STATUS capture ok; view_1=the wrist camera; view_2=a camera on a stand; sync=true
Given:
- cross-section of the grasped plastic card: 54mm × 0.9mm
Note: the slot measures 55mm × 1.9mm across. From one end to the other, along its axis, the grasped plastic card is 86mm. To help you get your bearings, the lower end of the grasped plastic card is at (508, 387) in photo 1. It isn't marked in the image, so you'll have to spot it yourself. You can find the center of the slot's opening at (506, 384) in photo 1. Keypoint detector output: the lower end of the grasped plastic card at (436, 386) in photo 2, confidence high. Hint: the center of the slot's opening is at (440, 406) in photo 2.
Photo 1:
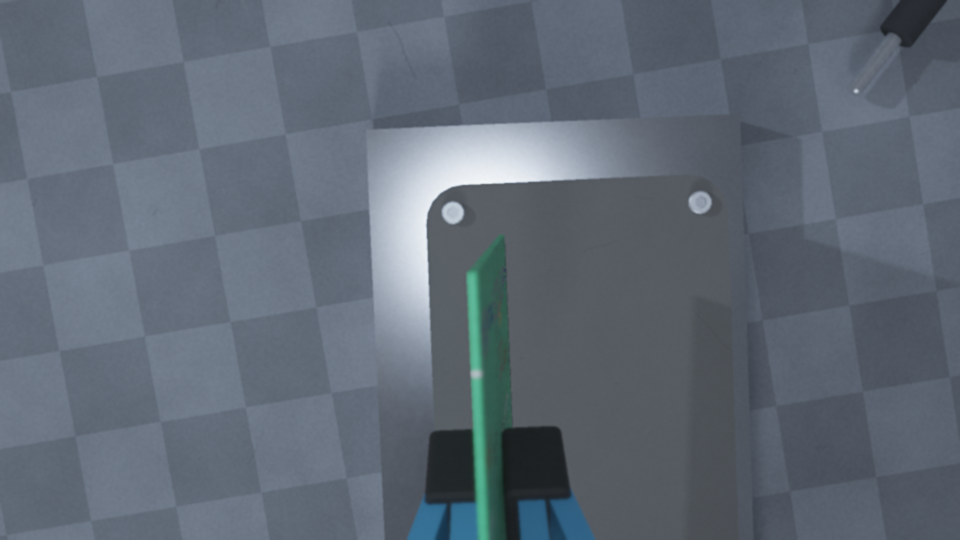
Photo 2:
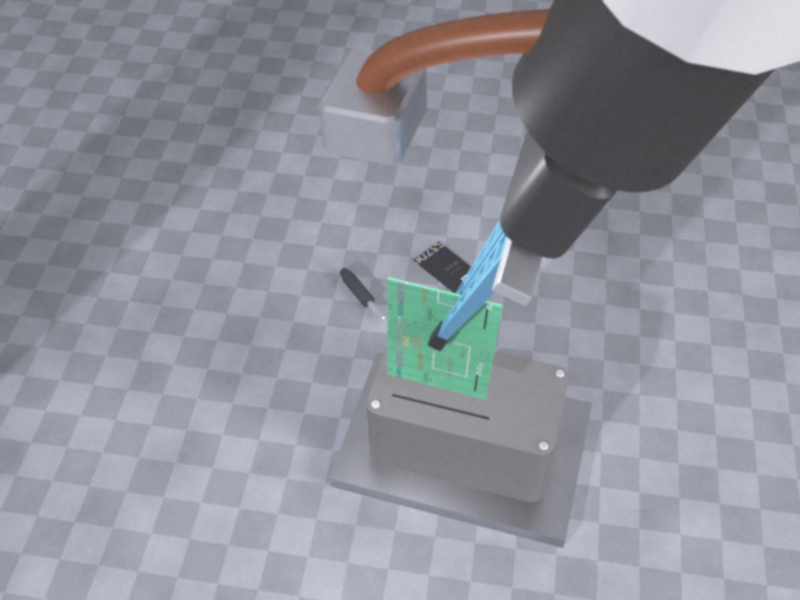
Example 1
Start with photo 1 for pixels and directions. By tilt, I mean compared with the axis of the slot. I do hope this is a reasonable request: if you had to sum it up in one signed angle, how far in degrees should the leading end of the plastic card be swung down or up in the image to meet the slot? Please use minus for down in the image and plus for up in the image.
-2.1°

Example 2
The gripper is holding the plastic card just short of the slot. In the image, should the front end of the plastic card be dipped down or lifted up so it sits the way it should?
down
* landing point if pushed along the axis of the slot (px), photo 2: (435, 405)
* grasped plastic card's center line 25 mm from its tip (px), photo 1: (504, 419)

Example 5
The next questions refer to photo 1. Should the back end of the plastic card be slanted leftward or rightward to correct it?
It should be slanted rightward.

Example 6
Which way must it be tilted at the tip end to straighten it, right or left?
left
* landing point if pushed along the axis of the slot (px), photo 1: (506, 372)
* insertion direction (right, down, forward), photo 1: [0.01, -0.04, 1.00]

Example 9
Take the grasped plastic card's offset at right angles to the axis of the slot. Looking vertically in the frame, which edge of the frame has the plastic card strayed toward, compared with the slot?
The top edge

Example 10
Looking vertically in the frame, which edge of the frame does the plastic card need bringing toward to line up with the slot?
The bottom edge
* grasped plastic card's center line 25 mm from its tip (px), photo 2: (438, 361)
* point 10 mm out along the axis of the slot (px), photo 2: (440, 396)
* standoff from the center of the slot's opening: 19 mm
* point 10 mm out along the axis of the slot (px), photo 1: (507, 393)
